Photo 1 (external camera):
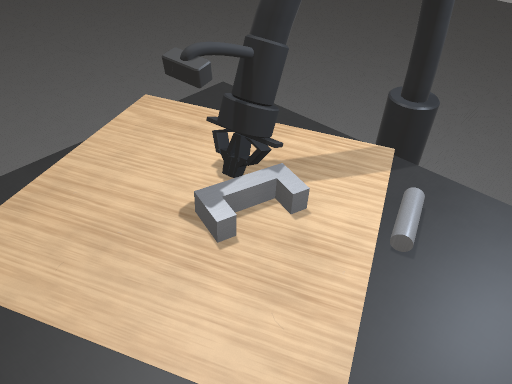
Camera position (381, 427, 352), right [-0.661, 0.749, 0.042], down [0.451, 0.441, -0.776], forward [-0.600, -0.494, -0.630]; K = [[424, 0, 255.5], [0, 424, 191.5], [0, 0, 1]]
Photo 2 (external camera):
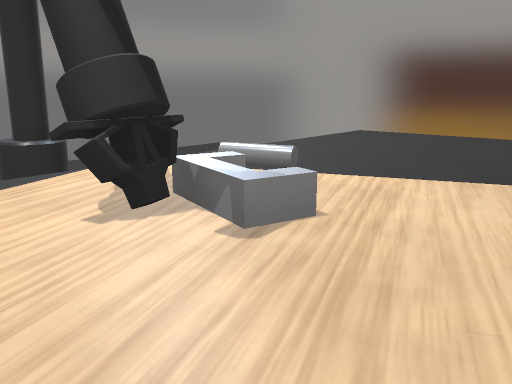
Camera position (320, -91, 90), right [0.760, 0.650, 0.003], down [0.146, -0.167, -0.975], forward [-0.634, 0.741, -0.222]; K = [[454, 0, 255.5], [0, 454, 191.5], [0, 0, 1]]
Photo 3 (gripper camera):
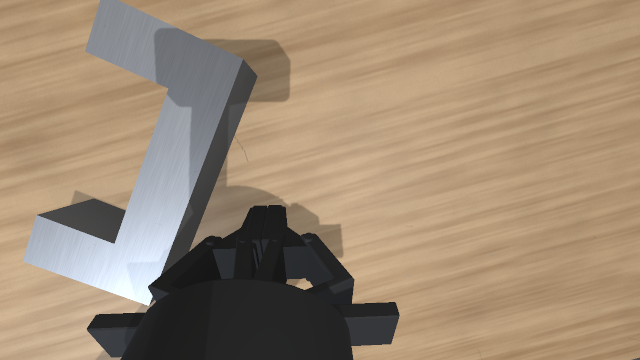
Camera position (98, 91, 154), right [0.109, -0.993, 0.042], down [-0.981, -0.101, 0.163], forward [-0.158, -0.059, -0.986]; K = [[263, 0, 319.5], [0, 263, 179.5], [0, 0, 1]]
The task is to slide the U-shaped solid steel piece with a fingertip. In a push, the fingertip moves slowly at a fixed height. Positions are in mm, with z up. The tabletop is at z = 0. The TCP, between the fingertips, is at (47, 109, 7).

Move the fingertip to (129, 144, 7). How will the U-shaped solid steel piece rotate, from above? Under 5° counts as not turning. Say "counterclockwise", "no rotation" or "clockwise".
counterclockwise

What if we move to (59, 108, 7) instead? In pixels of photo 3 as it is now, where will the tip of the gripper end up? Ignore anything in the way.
(272, 201)
